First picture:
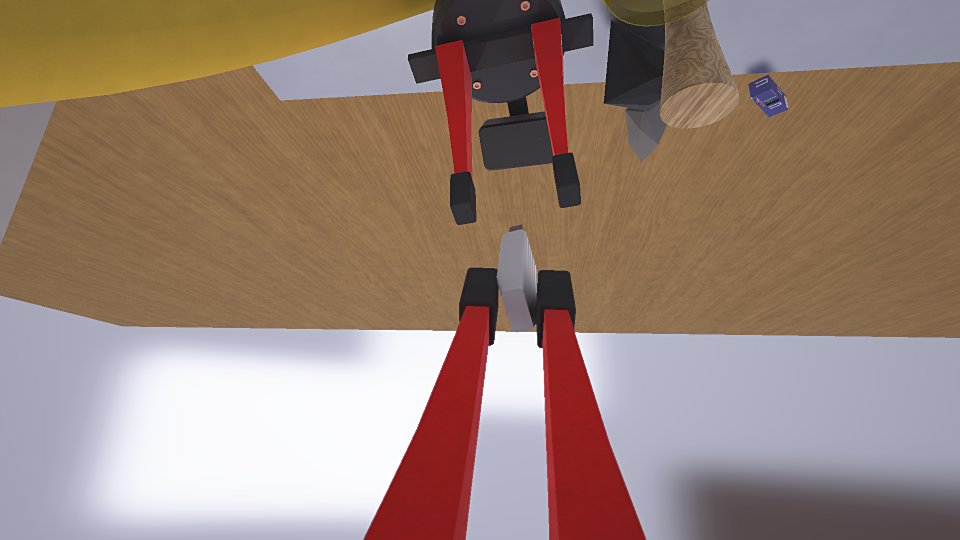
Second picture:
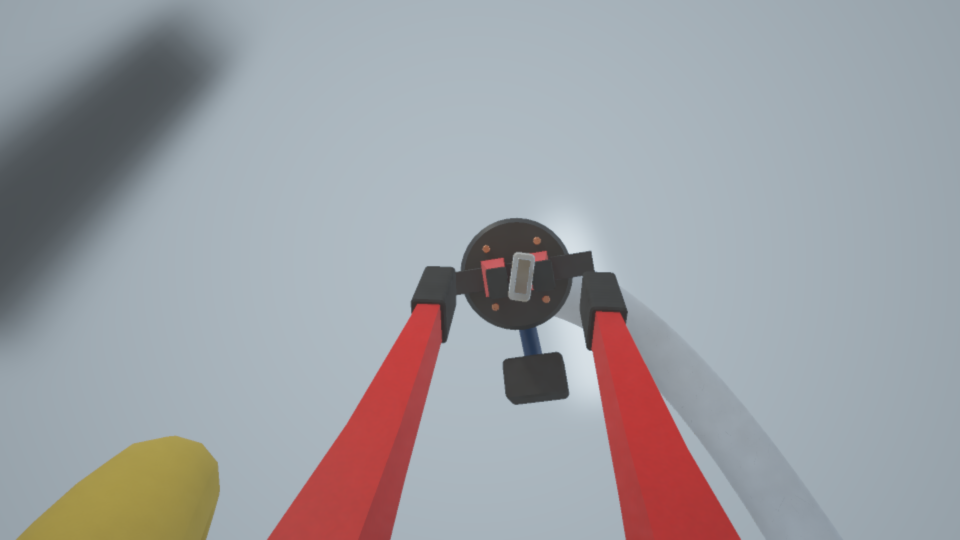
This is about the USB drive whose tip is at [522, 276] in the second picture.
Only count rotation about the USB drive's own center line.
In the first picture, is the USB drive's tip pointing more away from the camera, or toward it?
away
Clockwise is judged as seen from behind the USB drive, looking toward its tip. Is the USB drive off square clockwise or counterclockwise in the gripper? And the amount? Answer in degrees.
17° counterclockwise
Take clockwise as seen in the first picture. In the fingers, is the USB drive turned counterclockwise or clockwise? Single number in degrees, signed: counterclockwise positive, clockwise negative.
17
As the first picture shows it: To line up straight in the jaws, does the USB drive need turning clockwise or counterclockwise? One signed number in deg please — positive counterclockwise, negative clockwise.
-17
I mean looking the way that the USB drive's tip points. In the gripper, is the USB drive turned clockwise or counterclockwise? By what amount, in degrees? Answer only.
17° counterclockwise
